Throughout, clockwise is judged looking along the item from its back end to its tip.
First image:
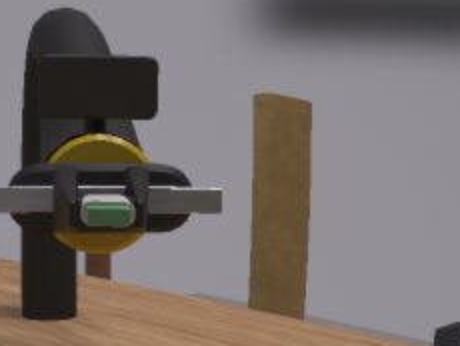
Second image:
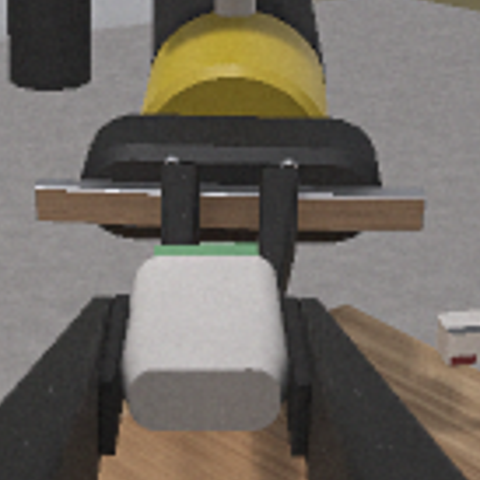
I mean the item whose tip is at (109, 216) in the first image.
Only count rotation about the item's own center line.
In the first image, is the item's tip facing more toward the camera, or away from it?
Toward
